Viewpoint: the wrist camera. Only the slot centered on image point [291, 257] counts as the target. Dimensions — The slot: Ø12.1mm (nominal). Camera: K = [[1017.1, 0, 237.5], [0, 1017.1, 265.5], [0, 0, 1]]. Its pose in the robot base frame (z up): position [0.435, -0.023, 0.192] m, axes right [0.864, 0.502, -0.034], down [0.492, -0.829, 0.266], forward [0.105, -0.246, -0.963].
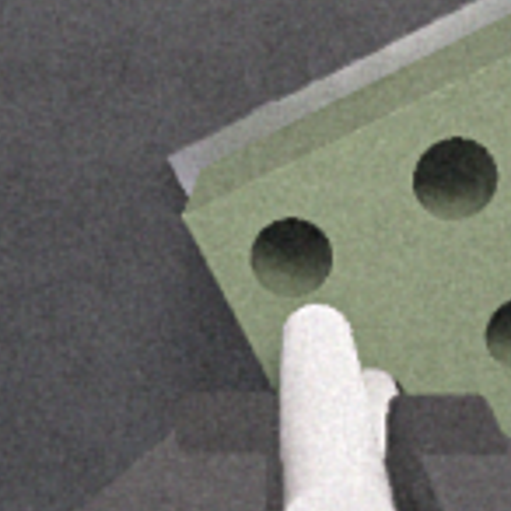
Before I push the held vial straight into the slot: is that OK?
No. Swing the held vial's back end 3.8° away from the camera, pivoting on its leading end. Move the held vial 2 mm left and 11 mm toward the camera. Then guide it straight in.

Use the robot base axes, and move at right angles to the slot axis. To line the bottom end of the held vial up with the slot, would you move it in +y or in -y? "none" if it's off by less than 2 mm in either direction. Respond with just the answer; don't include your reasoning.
+y

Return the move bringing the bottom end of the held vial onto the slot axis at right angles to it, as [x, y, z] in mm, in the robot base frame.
[-8.6, 7.5, 0.0]

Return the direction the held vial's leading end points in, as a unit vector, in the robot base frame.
[0.04, -0.05, -1.00]

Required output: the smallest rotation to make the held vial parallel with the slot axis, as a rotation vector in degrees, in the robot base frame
[3, 2, 0]

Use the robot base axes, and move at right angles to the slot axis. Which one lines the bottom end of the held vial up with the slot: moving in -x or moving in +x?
-x
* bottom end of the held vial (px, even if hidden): (316, 337)
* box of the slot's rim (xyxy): [250, 217, 332, 297]
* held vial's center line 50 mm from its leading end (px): (333, 476)
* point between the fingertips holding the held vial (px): (330, 481)
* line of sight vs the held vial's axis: 15.8°
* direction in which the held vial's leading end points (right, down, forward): [0.04, -0.20, 0.98]
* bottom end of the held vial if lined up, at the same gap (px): (291, 265)
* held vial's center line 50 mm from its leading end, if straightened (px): (337, 507)
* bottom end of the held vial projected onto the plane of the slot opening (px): (315, 328)
